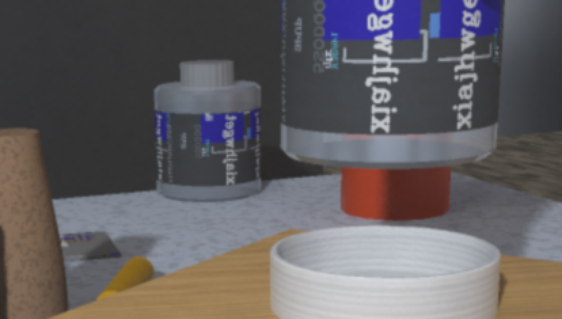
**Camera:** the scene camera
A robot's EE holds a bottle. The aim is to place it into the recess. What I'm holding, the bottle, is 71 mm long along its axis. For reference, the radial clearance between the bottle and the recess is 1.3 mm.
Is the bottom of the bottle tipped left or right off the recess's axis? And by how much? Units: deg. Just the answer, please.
0 deg
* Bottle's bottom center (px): (386, 152)
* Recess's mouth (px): (383, 249)
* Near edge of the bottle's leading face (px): (385, 168)
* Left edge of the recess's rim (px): (276, 247)
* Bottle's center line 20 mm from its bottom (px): (388, 78)
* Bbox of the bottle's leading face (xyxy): [288, 139, 487, 168]
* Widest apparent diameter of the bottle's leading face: 199 px
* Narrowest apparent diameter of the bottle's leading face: 30 px
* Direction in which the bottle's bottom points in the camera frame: [0.03, 0.96, 0.29]
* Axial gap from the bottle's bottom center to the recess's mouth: 27 mm
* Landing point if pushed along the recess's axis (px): (383, 249)
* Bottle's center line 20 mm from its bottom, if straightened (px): (388, 78)
